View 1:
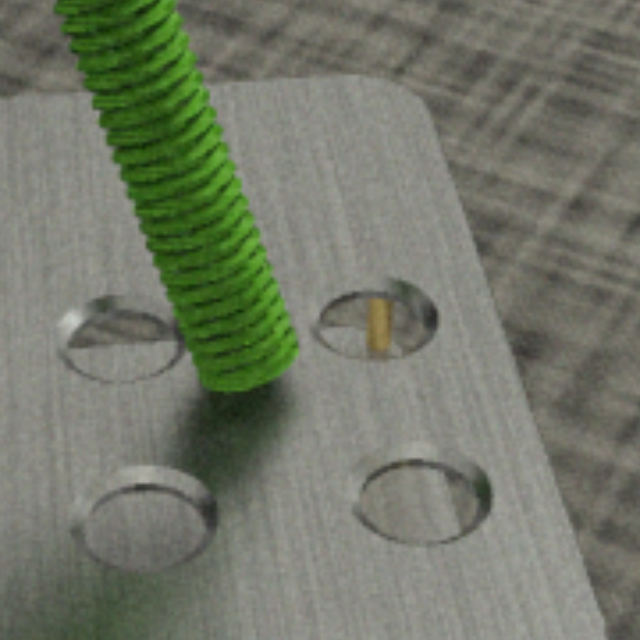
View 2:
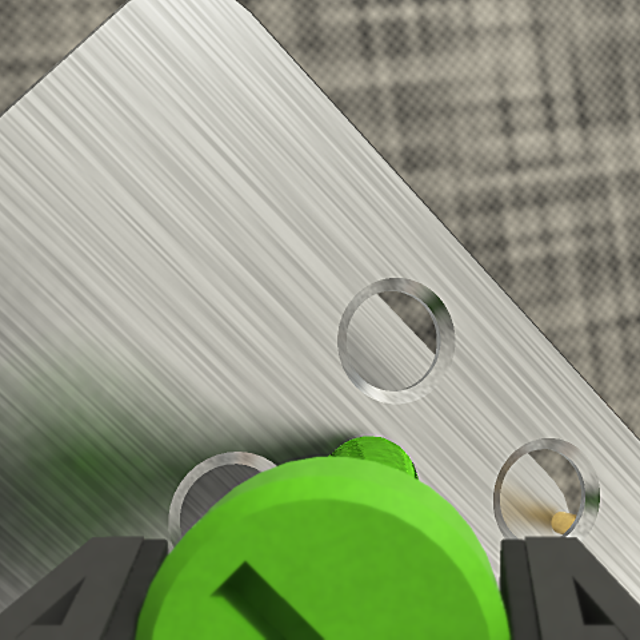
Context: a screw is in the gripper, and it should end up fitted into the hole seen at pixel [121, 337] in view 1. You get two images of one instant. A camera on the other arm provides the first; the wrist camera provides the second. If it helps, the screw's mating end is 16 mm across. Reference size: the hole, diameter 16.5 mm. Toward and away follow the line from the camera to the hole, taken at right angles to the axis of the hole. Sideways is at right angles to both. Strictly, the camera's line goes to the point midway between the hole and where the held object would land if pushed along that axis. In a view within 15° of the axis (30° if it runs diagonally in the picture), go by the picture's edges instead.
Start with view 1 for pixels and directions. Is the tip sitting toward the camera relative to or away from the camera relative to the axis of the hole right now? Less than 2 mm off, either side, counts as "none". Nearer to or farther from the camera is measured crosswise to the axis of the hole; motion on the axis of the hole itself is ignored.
toward
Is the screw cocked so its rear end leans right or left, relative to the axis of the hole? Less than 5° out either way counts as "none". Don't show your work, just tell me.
left
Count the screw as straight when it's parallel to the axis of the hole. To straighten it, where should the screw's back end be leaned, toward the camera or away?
It should be leaned toward the camera.
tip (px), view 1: [250, 364]
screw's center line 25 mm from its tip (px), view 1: [194, 216]
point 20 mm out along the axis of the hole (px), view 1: [116, 231]
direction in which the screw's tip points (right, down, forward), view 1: [0.30, 0.83, 0.47]
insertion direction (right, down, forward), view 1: [-0.02, 0.75, 0.66]
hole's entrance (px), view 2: [235, 518]
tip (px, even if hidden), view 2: [369, 484]
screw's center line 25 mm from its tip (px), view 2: [362, 511]
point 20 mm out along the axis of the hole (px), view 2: [268, 537]
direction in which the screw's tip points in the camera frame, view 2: [0.00, -0.02, 1.00]
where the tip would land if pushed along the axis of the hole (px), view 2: [363, 482]
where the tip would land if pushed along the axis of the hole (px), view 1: [250, 378]
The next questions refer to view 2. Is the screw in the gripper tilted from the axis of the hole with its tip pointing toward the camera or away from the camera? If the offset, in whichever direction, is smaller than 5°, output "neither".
away
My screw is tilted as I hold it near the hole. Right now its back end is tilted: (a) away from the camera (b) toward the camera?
b
